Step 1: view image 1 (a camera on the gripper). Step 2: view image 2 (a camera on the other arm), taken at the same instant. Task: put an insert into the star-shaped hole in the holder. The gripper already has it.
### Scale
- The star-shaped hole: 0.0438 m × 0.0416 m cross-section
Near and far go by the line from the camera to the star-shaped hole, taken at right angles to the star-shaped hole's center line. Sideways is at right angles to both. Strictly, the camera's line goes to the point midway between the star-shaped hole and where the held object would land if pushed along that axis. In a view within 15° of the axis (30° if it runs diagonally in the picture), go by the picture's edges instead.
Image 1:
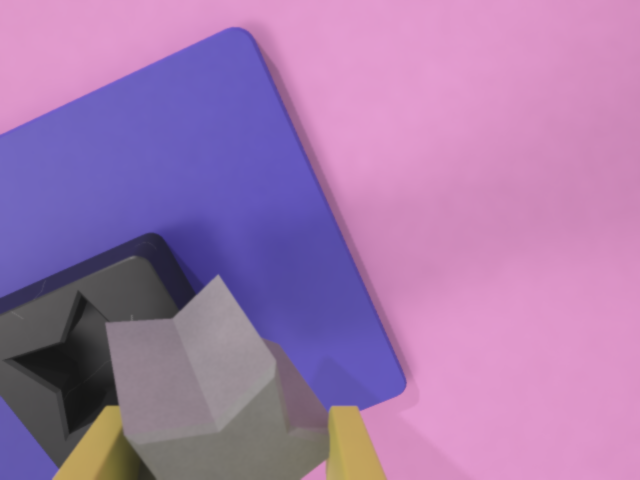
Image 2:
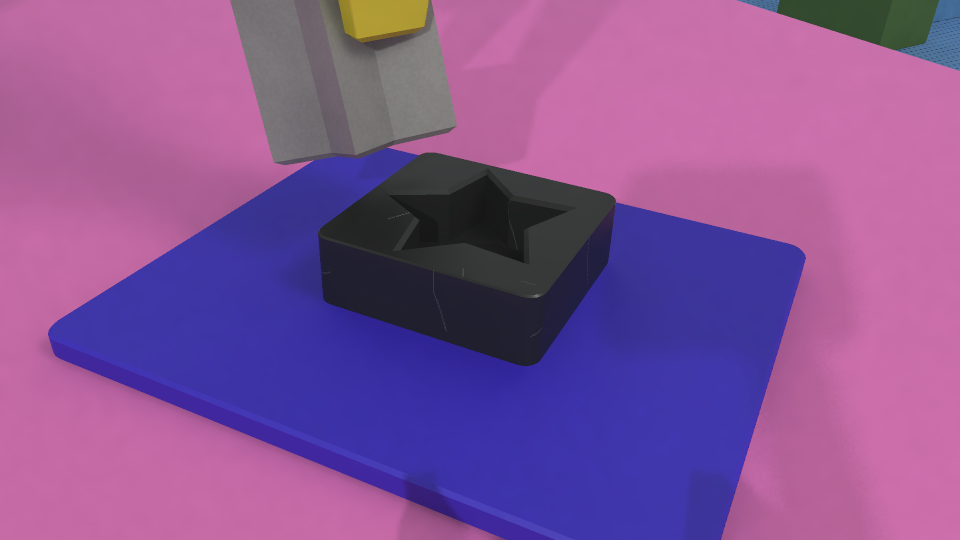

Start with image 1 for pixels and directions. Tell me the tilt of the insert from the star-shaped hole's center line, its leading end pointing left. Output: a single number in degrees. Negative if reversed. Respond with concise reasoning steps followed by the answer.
Leading end at (189, 357)
30 mm back along its center line: (221, 434)
If it were straight, that would be at (166, 443)
The difference has a component of 48.5 px right
At about 5.15 px/mm, that's 48.5 / 5.15 = 9.4 mm
Its rear end leans asin(9.4 / 30) = 18° that way, so its leading end points left
=> +18
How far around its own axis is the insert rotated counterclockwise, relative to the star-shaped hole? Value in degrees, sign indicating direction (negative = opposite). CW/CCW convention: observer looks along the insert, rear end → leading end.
-26
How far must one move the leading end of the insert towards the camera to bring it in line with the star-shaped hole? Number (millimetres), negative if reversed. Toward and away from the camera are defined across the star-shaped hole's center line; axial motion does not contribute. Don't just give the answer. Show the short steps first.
Image 1: leading end at (189, 357), star-shaped hole at (101, 374)
Image 2: leading end at (369, 145), star-shaped hole at (473, 213)
Let g be the gap along the axis, d the offset away from image 1's camera, and s the offset to the right in image 1
s ≈ 18.7 mm
In image 1 it looks -11.1 mm out along the axis: 0.61 g + 0.79 d - 0.08 s = -11.1
In image 2 it looks 15.3 mm out along the axis: 0.88 g + 0.14 d + 0.45 s = 15.3
Solving: g = 11.1 mm, d = -20.7 mm
=> -20.7
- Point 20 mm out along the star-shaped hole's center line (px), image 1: (75, 424)
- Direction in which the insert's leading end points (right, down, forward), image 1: [-0.41, -0.32, 0.85]
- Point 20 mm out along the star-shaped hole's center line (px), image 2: (476, 132)
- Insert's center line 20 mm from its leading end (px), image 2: (349, 59)
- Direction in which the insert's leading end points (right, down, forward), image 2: [0.19, 0.94, 0.28]
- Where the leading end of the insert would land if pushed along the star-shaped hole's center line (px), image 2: (371, 186)
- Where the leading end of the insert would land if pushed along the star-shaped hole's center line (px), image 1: (196, 334)
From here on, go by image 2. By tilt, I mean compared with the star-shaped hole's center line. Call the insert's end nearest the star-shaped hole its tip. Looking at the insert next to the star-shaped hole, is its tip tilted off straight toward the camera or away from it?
Its tip is tilted off toward the camera.
